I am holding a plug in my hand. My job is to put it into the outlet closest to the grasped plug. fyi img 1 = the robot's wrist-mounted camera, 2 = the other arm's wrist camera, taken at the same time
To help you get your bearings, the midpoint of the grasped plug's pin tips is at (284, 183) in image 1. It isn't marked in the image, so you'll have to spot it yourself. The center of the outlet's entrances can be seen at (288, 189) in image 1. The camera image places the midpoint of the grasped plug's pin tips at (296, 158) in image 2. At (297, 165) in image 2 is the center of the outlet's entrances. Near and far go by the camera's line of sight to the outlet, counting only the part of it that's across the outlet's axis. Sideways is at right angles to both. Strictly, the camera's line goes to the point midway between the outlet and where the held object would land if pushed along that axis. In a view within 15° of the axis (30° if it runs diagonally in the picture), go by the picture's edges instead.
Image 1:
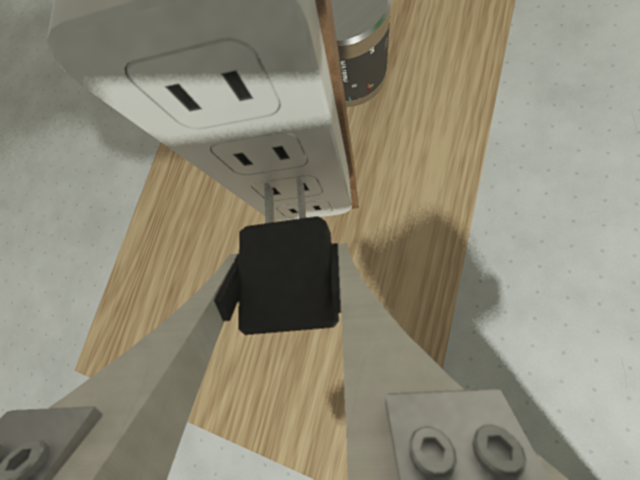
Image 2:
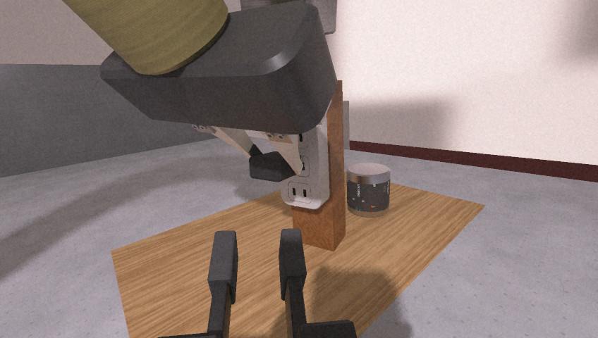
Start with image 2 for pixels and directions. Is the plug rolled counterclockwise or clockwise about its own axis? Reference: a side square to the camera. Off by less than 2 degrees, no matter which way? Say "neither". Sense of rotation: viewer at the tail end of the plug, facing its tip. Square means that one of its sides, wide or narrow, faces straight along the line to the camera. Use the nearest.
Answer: Clockwise

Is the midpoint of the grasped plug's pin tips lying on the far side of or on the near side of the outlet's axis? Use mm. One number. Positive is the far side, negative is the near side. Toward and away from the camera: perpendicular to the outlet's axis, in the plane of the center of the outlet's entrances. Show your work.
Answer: Image 2: tip at (296, 158), outlet at (297, 165)
Image 1: tip at (284, 183), outlet at (288, 189)
Let g be the gap along the axis, d the offset away from image 2's camera, and s the offset downward in image 2
s ≈ -6.4 mm
In image 2 it looks -2.9 mm out along the axis: 0.58 g + 0.82 d + 0.02 s = -2.9
In image 1 it looks -2.3 mm out along the axis: 0.92 g + 0.26 d + 0.28 s = -2.3
Solving: g = 0.5 mm, d = -3.7 mm
So: -3.7

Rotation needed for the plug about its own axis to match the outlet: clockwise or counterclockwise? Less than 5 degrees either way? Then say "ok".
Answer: ok

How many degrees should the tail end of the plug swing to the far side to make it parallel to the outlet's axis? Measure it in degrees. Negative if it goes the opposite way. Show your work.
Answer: If it were straight, the plug would be seen about 35° from end-on
It's seen about 31° from end-on
Its tail end leans 35 - 31 = 4° to the near side, so its tip points to the far side
So: 4
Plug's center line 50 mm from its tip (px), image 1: (290, 315)
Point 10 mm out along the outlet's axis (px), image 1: (290, 212)
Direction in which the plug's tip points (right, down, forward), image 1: [-0.08, -0.95, 0.30]
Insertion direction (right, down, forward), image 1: [-0.07, -0.98, 0.20]
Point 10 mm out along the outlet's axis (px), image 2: (292, 168)
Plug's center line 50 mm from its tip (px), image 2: (266, 168)
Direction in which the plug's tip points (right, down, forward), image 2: [0.48, -0.19, 0.86]
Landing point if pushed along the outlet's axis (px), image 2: (297, 158)
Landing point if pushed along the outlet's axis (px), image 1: (284, 182)

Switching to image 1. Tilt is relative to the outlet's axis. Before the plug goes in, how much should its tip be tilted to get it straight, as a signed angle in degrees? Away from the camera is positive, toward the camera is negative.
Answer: -6°

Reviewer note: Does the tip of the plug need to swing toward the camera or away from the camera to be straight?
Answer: The tip needs to swing 6° toward the camera.
